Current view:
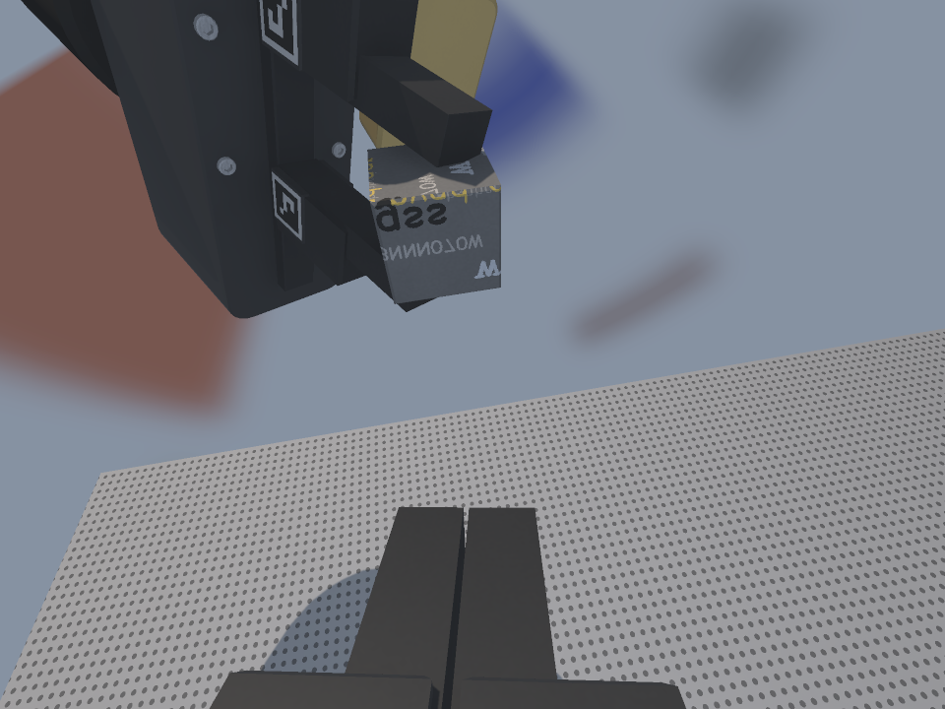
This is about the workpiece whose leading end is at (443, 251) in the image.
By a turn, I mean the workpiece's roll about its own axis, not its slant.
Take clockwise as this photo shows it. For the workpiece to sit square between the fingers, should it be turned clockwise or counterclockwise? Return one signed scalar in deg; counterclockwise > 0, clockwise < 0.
-18

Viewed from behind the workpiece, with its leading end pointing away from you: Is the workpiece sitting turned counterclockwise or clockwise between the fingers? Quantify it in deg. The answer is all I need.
clockwise, 18°
